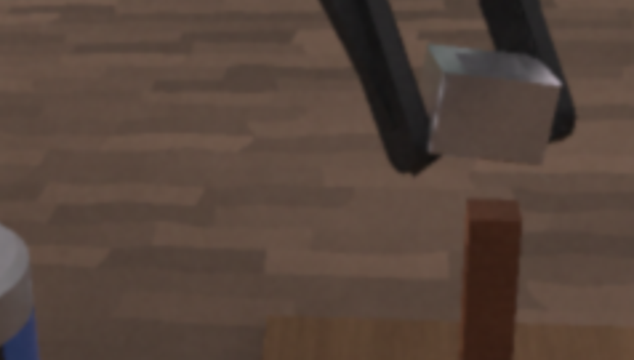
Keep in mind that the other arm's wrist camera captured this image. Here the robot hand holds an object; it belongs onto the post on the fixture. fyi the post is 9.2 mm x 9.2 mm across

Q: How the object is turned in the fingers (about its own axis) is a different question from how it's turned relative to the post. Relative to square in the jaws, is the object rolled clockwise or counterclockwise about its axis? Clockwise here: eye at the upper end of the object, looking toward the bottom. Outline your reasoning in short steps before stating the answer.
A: Across its bottom, its midline runs from (419, 136) to (531, 148)
Square in the fingers, that would run from (427, 143) to (521, 141)
So it's rolled about 23° clockwise
So: Clockwise

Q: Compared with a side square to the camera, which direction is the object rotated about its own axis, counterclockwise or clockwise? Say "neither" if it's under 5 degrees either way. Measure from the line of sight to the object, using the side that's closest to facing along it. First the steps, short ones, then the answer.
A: Across its bottom, its midline runs from (419, 136) to (531, 148)
Square to the camera, that would run from (419, 132) to (532, 152)
So it's rolled about 13° counterclockwise
So: Counterclockwise

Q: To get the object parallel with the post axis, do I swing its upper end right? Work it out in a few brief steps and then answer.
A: Bottom at (475, 142)
10 mm back along its center line: (486, 88)
If it were straight, that would be at (478, 89)
The difference has a component of 8.1 px right
At about 5.9 px/mm, that's 8.1 / 5.9 = 1.4 mm
Its upper end leans asin(1.4 / 10) = 8° that way, so its bottom points left
So: No

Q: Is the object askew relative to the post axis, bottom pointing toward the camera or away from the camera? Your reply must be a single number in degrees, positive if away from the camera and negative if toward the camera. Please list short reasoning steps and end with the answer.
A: Bottom at (475, 142)
10 mm back along its center line: (486, 88)
If it were straight, that would be at (478, 89)
The difference has a component of 2.0 px away from the camera
At about 1.96 px/mm, that's 2.0 / 1.96 = 1.0 mm
Its upper end leans asin(1.0 / 10) = 6° that way, so its bottom points toward the camera
So: -6
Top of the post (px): (493, 209)
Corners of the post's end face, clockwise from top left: (466, 198), (517, 199), (522, 221), (469, 220)
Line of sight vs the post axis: 65 degrees
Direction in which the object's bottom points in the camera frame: [-0.09, 0.93, 0.35]
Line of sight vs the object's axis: 74 degrees
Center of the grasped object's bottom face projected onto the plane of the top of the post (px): (471, 209)
